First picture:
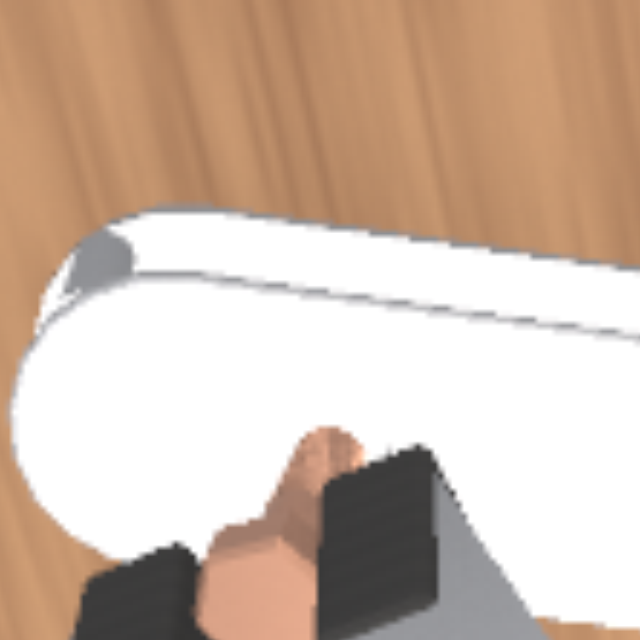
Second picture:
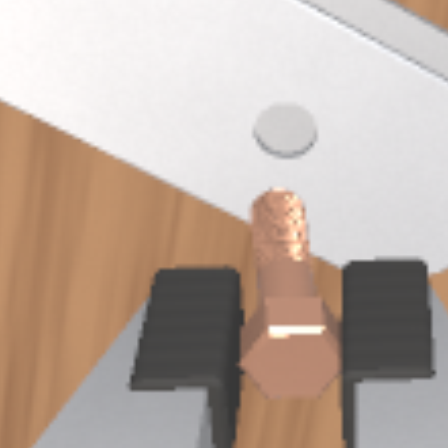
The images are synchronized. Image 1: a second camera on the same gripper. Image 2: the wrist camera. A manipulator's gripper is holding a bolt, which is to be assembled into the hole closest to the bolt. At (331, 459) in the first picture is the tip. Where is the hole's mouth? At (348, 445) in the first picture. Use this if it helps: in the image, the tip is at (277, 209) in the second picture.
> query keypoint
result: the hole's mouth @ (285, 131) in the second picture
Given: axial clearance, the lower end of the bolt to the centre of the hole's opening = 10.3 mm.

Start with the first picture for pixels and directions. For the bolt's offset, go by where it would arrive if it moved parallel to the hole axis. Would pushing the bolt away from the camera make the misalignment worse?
No
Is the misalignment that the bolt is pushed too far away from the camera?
No
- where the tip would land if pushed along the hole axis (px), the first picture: (335, 400)
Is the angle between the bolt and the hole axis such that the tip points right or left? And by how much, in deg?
8.8 deg right
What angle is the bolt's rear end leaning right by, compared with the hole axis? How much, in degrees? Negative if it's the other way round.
-8.8
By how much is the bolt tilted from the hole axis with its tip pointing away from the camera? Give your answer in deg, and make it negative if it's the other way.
3.5
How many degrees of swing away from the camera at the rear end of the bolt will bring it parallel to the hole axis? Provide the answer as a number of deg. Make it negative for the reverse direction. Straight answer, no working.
3.5
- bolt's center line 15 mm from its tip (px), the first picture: (293, 543)
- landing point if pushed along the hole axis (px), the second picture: (281, 164)
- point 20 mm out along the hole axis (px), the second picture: (277, 220)
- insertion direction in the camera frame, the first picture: [-0.04, -0.46, 0.89]
